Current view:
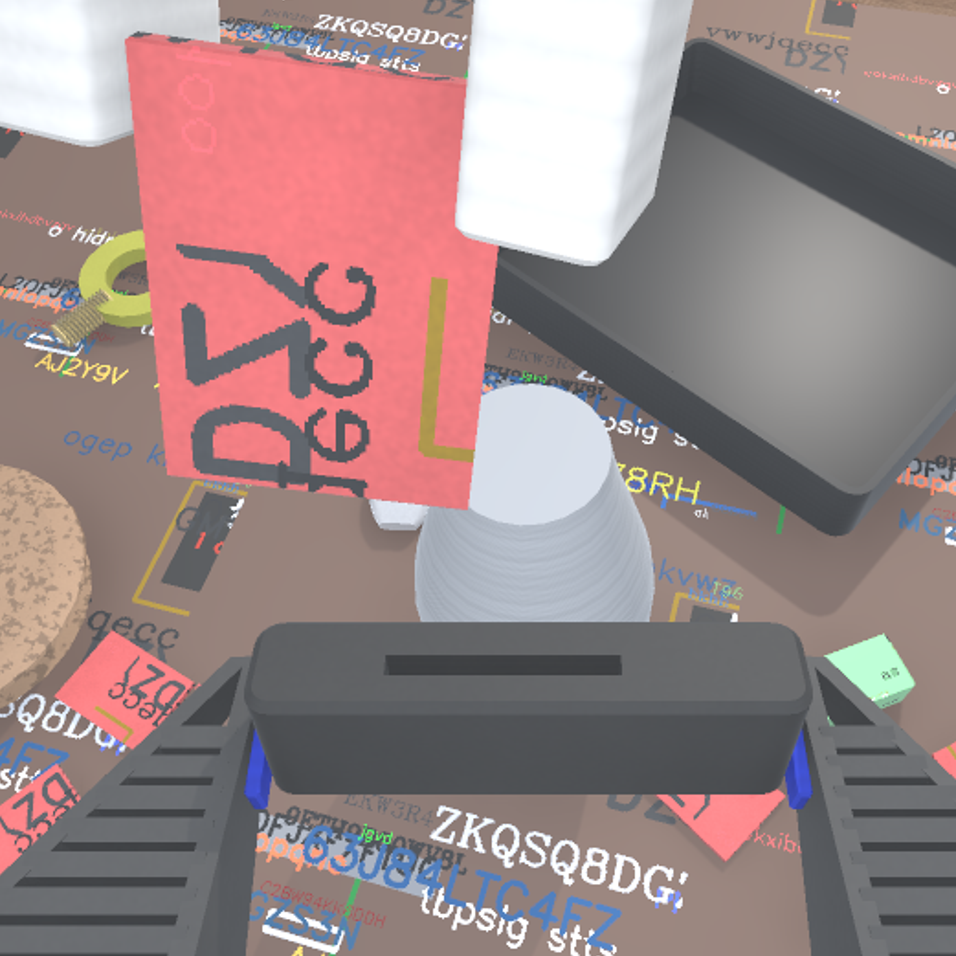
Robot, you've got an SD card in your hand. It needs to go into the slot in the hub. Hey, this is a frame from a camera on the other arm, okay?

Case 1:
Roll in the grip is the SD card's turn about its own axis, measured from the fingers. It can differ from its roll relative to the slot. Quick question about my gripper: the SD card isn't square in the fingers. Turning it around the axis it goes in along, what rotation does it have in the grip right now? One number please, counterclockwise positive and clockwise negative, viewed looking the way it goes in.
16°
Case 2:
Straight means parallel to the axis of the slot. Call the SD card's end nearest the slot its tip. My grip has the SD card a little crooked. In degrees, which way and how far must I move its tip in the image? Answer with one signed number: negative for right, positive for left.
-9°
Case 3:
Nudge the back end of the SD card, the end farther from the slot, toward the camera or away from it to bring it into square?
Toward the camera
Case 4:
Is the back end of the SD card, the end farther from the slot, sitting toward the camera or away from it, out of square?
Away from it
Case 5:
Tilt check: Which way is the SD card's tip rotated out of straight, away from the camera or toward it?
The tip is rotated 10° toward the camera.
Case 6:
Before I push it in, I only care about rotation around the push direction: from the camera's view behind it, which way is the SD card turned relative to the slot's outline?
Clockwise
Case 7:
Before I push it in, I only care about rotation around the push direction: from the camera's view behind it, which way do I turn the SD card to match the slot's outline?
Counterclockwise
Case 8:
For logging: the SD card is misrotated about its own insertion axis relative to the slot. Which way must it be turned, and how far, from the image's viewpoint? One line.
counterclockwise 2 degrees
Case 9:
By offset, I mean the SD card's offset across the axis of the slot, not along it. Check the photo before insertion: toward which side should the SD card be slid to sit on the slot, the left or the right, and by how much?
The right, 14 mm
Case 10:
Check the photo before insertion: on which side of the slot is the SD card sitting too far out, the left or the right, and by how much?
The left, 14 mm
